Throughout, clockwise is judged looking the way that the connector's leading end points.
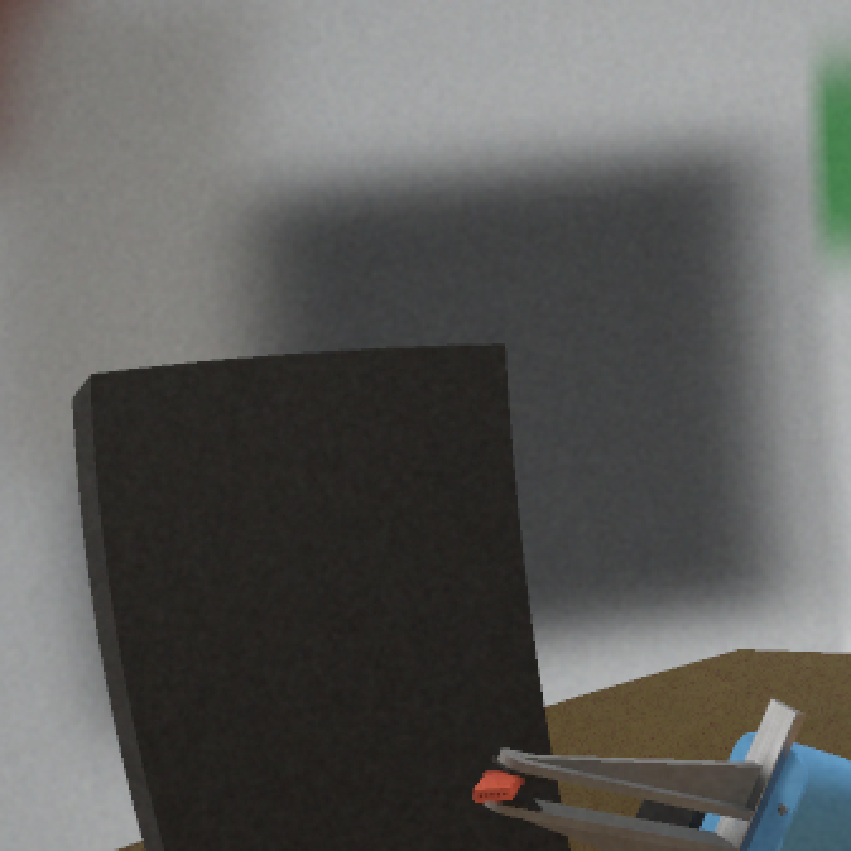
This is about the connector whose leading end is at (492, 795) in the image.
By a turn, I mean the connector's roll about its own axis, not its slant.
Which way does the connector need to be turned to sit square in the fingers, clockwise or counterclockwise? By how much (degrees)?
27° counterclockwise
